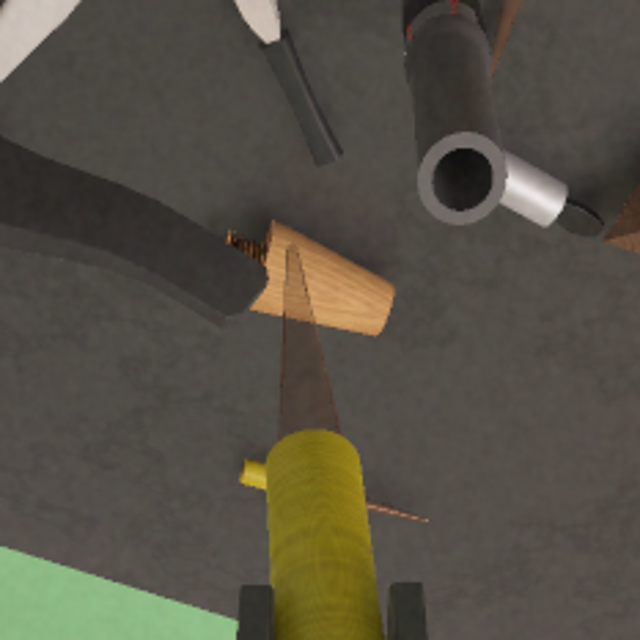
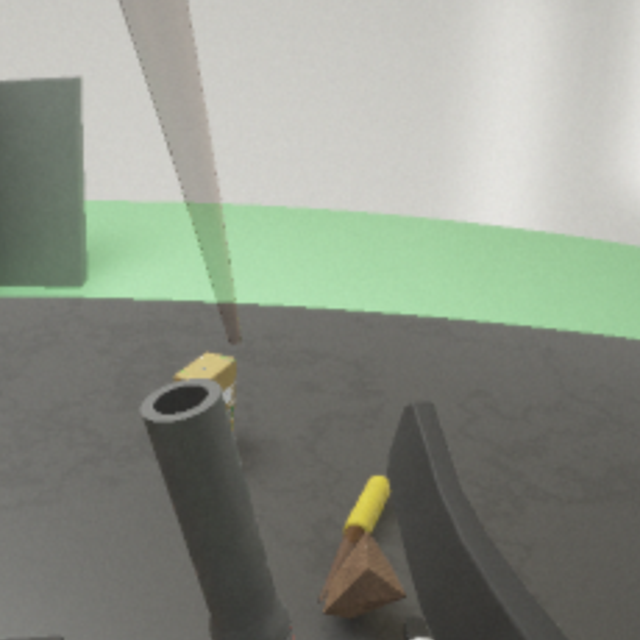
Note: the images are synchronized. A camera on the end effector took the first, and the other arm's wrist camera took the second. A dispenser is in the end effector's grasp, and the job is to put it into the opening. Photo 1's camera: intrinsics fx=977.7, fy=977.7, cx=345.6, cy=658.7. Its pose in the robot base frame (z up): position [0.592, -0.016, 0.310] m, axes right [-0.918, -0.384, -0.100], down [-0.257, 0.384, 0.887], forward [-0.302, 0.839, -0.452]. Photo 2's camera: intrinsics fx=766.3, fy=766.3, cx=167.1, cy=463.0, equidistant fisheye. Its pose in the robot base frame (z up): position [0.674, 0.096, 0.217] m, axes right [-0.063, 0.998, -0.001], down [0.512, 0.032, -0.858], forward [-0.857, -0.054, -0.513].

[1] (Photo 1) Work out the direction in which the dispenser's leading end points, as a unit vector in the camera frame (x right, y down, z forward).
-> [-0.08, -0.79, 0.61]
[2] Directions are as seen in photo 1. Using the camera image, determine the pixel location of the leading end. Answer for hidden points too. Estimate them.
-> [292, 249]
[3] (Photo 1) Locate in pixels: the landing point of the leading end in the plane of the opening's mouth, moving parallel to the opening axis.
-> [299, 198]
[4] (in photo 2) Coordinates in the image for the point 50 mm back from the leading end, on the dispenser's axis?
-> [155, 8]
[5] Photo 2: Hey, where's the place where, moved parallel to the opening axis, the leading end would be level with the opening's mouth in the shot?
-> [264, 454]
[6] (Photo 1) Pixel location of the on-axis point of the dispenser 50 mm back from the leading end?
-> [310, 441]
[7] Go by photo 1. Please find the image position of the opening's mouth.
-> [462, 180]
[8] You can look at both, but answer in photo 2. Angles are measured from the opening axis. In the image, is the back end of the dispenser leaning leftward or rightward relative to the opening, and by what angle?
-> Rightward, 3°
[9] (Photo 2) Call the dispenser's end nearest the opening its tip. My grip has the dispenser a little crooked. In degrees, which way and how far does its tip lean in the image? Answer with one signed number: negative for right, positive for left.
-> 3°
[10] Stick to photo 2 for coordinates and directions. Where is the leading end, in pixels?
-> [235, 342]
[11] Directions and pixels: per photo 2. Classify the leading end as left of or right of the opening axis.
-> right
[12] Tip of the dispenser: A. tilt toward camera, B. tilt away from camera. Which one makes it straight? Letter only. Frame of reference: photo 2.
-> B
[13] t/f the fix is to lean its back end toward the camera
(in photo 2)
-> true
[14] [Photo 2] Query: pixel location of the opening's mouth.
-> [180, 399]
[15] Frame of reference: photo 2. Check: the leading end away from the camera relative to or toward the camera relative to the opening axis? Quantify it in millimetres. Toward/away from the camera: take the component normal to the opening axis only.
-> toward, 27.5 mm
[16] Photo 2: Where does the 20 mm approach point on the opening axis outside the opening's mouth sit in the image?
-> [151, 305]
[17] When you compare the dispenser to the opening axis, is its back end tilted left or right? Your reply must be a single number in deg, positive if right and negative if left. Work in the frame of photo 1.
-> +6
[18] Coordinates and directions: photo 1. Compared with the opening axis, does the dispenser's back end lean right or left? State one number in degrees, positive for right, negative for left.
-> +6
